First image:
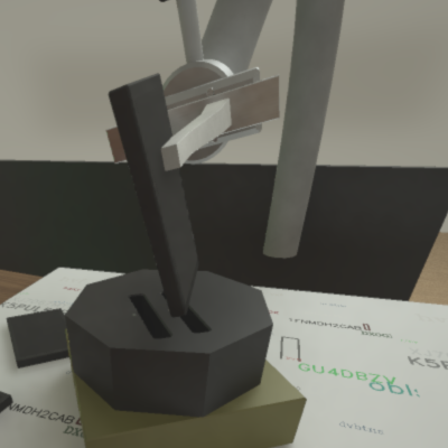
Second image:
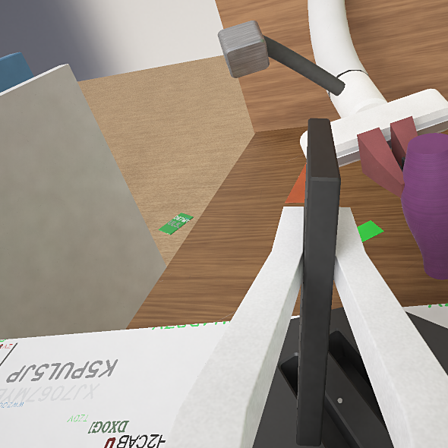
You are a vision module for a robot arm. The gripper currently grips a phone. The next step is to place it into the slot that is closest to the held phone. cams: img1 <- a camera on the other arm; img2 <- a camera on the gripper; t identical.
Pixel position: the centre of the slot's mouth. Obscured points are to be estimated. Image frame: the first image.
(183, 309)
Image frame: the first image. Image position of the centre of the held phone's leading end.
(186, 288)
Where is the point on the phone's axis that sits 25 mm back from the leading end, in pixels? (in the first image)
(177, 248)
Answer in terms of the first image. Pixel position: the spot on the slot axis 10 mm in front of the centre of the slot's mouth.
(183, 294)
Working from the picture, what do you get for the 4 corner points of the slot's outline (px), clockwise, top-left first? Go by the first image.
(160, 291), (174, 290), (211, 330), (194, 332)
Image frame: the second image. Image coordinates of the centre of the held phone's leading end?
(308, 373)
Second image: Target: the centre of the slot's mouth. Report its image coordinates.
(322, 412)
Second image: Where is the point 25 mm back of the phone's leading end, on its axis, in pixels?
(311, 325)
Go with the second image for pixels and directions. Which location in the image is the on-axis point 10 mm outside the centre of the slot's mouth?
(317, 398)
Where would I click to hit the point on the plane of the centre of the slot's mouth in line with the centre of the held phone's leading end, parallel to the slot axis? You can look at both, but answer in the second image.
(316, 397)
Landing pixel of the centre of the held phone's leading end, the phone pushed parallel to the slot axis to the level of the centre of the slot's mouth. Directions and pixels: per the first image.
(185, 313)
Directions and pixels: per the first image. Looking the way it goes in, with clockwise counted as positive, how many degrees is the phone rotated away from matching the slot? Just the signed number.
+29
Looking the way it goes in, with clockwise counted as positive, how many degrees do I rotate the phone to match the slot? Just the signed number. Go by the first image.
-29
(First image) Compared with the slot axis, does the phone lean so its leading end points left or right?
Right
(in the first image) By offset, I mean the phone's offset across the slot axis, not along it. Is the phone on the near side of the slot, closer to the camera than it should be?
Yes
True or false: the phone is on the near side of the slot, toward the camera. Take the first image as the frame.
True
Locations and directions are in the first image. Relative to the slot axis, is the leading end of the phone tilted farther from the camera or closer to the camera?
Farther
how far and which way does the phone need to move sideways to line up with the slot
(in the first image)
1.4 mm left
